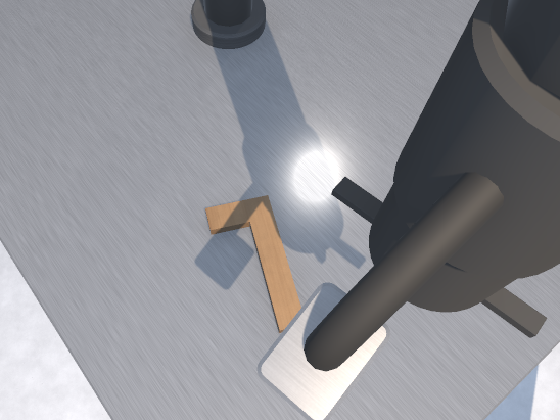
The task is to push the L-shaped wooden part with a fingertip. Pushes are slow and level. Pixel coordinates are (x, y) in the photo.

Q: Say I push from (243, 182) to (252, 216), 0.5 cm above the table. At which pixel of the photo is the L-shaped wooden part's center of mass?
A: (262, 250)

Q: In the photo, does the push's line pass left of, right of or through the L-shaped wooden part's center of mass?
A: Through it

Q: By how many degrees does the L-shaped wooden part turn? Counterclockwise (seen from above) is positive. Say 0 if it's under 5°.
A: 0
